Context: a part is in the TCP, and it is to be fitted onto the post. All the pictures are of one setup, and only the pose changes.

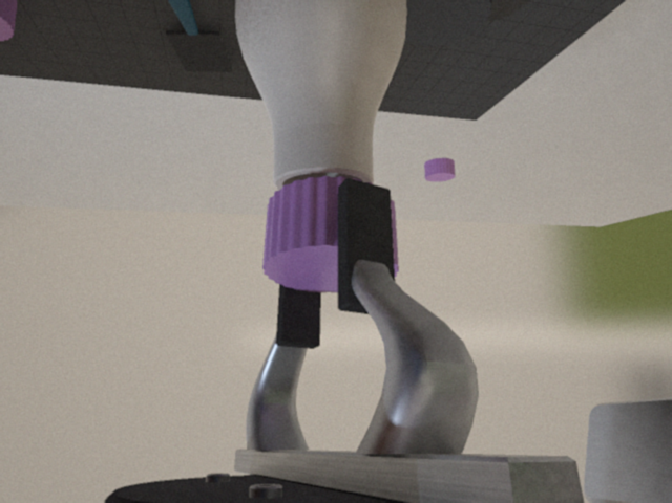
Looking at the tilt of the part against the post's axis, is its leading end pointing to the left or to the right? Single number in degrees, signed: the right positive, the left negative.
1

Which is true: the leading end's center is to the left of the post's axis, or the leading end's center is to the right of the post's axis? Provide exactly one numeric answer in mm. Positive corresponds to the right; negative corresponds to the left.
1.9

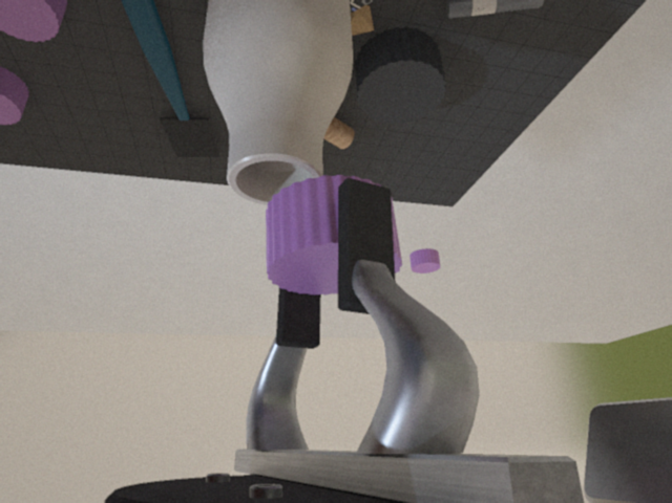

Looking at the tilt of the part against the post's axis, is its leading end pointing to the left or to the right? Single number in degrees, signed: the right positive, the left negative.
-3

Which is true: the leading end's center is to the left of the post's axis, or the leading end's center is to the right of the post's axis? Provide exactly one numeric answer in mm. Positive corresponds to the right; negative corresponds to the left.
14.2

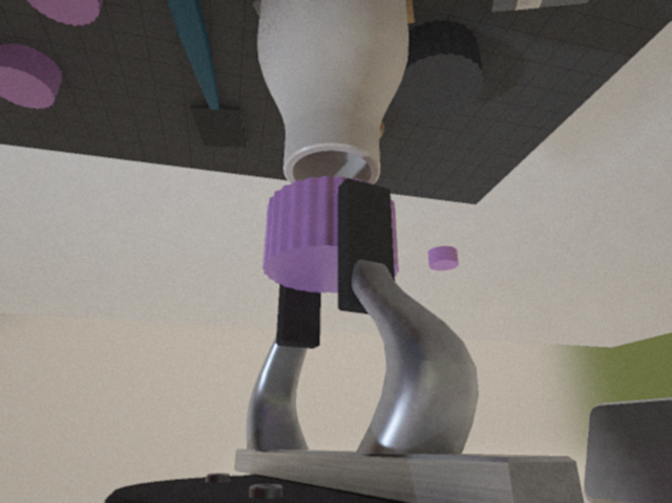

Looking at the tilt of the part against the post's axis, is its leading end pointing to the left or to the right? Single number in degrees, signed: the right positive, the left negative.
0

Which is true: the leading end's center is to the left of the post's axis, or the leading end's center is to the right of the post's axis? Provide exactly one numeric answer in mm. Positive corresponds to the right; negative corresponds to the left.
0.0

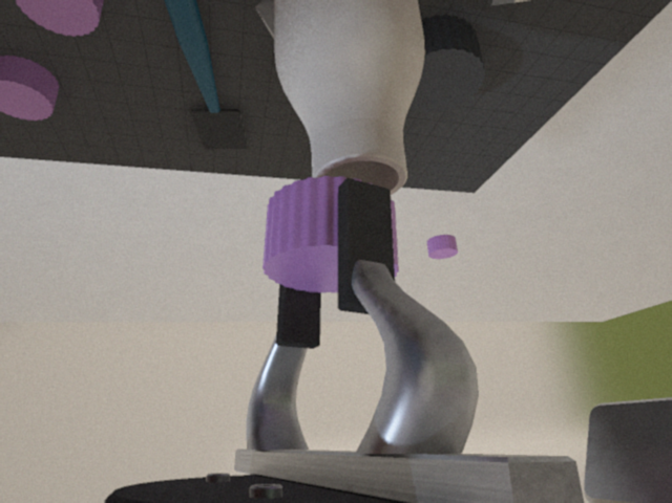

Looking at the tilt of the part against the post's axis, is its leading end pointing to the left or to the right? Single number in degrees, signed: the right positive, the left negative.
3

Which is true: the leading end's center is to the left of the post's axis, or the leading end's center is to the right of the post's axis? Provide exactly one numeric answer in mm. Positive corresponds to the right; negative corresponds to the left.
-7.9

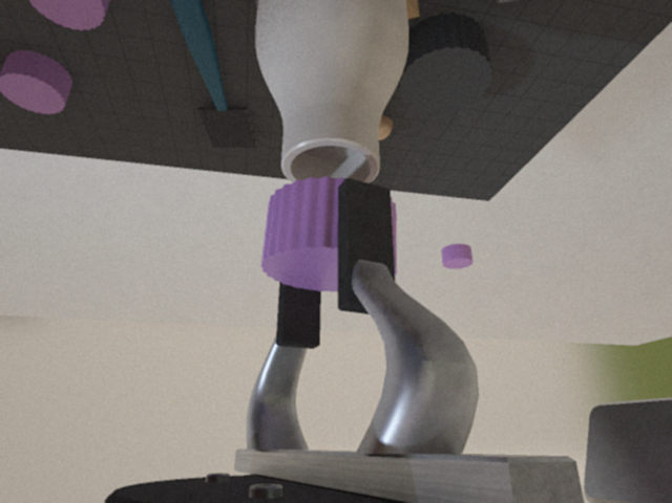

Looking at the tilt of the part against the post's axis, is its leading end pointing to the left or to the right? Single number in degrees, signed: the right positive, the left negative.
2

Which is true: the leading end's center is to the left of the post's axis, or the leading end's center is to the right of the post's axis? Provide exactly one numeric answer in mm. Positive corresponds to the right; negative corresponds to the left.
0.6

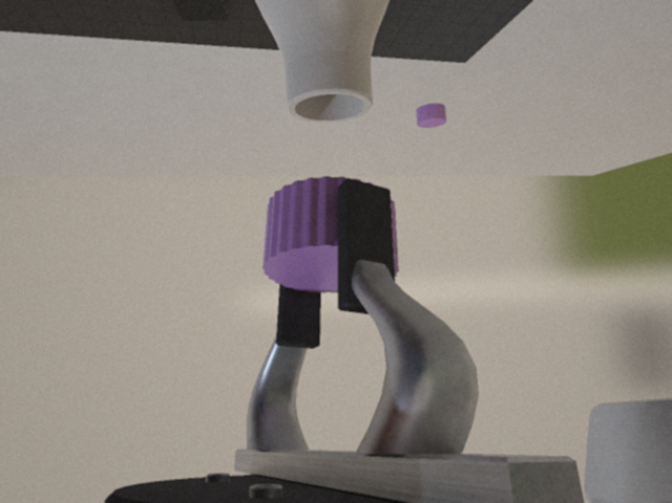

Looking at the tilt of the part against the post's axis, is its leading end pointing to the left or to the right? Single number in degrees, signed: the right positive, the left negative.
3

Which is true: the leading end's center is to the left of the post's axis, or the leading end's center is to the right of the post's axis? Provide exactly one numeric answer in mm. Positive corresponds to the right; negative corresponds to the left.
-1.2

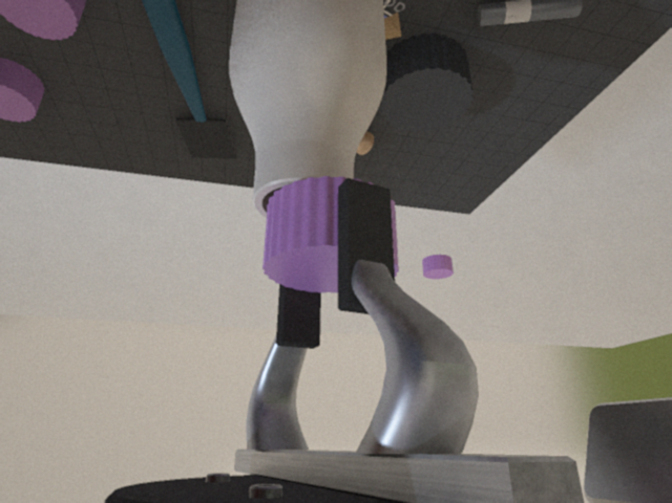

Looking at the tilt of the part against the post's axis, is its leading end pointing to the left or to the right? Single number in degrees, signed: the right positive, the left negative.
0

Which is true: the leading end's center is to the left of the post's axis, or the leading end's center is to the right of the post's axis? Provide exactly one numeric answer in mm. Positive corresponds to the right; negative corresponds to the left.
7.1

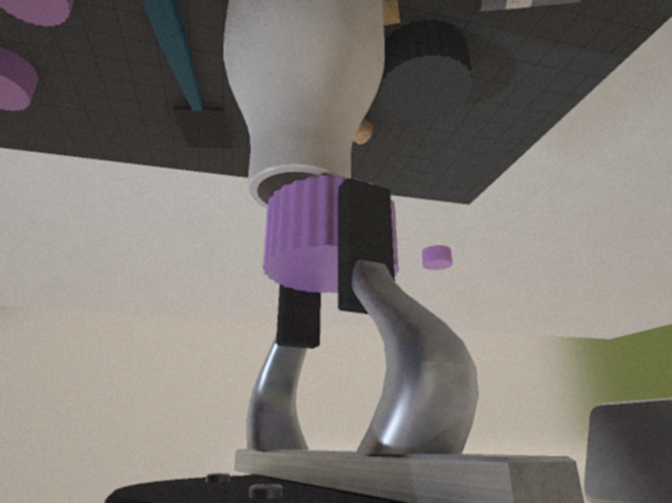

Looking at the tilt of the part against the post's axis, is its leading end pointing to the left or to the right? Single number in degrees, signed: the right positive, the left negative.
0

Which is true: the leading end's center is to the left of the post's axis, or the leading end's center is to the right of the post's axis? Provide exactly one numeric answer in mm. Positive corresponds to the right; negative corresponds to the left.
8.1
